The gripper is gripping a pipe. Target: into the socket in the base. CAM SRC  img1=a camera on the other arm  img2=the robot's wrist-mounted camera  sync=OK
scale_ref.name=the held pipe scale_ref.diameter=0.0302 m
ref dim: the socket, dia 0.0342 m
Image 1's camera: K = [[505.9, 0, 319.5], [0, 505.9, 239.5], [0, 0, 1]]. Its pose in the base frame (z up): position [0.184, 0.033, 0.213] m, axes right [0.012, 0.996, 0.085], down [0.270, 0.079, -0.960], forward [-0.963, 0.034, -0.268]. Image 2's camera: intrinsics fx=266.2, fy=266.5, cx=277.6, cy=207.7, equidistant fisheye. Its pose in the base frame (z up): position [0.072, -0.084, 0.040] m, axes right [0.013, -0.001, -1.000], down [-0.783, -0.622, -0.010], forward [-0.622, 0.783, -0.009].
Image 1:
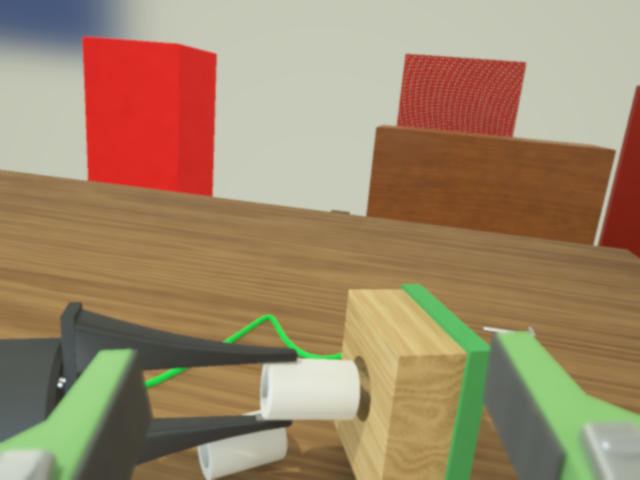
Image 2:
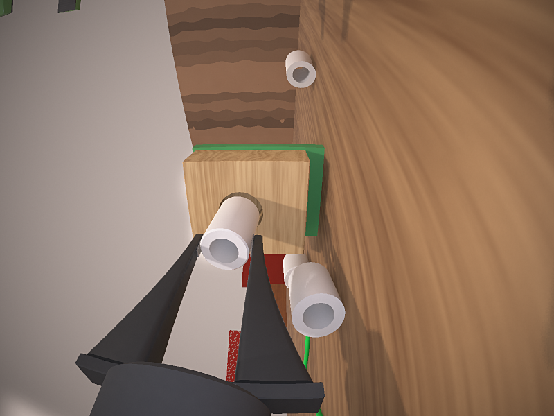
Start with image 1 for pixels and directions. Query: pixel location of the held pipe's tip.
(349, 389)

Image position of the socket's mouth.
(360, 388)

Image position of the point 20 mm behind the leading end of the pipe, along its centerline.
(313, 388)

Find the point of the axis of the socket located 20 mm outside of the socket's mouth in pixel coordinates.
(324, 390)

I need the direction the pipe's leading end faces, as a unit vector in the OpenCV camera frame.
[0.96, 0.10, 0.26]

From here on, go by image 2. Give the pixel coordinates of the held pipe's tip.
(239, 215)

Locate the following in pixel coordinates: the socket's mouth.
(240, 213)

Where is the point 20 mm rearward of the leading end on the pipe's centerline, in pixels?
(233, 229)

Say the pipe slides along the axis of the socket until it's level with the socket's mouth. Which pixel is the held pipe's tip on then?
(240, 211)

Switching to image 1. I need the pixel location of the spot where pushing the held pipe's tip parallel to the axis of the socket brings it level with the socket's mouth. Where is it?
(361, 389)

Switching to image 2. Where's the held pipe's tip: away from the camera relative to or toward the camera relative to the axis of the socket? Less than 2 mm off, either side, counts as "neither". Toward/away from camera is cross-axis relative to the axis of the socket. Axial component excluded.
neither

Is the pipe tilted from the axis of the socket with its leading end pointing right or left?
Right

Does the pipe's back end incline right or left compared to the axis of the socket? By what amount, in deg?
4° left

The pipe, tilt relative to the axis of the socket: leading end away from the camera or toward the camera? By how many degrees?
1° toward
